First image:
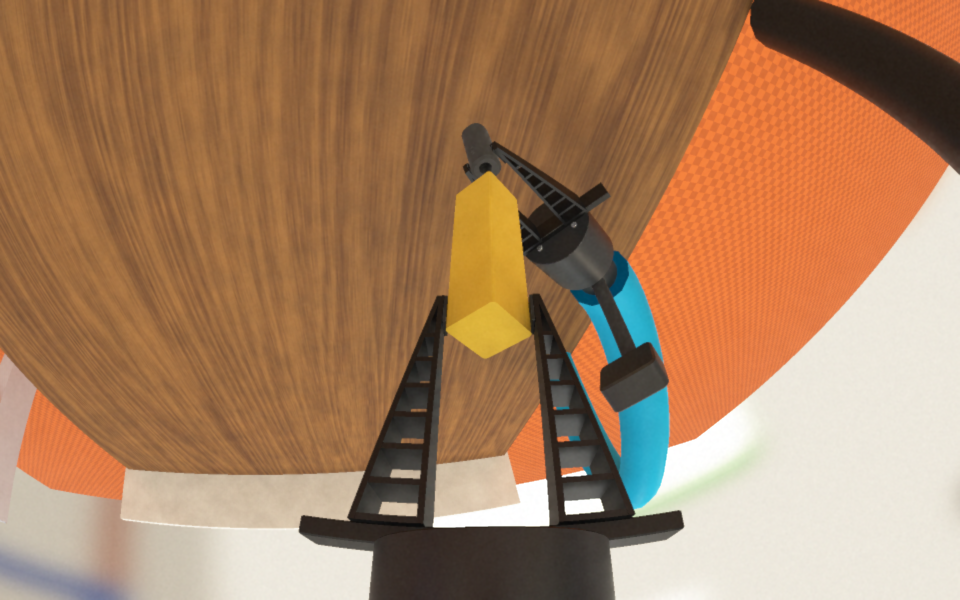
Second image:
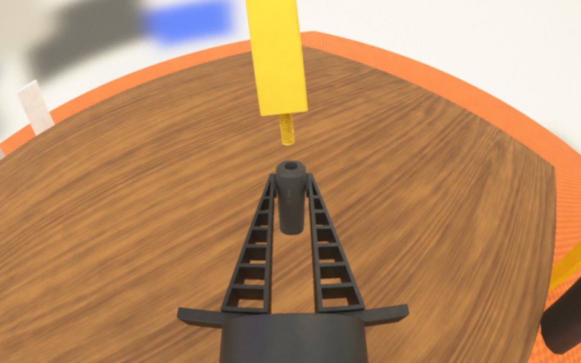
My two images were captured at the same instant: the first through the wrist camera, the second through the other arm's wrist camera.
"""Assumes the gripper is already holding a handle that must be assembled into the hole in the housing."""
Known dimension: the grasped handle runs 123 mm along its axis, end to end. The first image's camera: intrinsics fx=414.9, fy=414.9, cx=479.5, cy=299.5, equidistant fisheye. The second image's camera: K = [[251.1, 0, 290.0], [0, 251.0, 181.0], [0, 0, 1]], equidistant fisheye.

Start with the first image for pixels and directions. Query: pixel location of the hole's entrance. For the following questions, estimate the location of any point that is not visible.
[485, 168]
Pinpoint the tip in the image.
[486, 179]
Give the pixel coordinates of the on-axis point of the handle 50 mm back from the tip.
[487, 225]
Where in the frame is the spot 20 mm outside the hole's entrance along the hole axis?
[490, 183]
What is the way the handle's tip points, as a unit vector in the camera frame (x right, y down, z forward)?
[0.00, -0.70, 0.71]
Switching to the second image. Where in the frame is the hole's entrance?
[291, 165]
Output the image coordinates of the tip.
[288, 142]
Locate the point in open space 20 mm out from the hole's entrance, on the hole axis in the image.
[290, 138]
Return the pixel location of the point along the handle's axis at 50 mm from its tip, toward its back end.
[278, 60]
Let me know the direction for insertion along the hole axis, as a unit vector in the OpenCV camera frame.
[0.01, 0.78, 0.62]
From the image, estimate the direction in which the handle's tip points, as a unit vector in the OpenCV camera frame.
[0.10, 0.85, 0.52]
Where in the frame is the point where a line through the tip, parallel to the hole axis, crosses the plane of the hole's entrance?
[289, 164]
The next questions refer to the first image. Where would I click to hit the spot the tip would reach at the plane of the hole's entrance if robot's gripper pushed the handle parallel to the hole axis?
[482, 167]
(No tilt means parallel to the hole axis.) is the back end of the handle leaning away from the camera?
no
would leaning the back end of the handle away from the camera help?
yes
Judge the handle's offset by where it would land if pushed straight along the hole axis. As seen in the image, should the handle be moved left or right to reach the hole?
Right
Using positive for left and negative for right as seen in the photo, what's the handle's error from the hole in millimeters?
+1.9 mm
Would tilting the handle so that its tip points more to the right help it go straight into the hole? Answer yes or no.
no
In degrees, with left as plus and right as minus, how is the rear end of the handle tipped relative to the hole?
+7°
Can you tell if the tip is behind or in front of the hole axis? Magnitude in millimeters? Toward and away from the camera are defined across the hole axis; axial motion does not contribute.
In front, 1.1 mm
